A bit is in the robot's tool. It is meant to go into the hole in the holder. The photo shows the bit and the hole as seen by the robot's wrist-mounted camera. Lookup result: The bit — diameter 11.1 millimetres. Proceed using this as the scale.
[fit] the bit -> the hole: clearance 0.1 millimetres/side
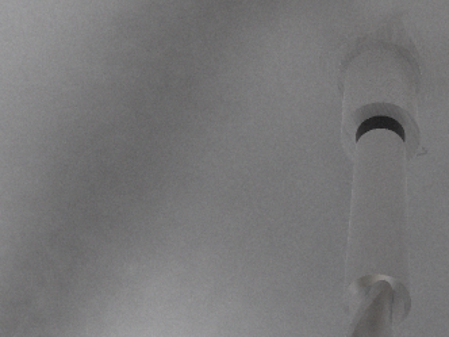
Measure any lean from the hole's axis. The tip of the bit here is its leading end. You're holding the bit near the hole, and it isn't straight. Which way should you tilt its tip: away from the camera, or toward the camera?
toward
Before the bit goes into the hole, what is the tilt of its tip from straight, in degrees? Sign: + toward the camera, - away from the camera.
-2°
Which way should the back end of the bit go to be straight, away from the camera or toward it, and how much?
Away from the camera, 2 degrees.
